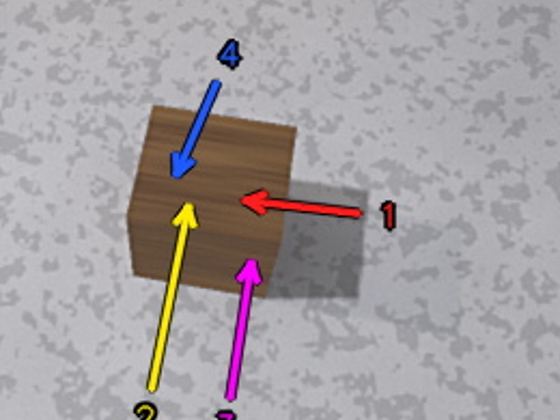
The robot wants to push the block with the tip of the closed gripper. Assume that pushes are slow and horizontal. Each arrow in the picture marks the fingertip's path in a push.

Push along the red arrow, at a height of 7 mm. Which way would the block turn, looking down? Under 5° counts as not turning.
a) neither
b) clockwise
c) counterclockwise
c
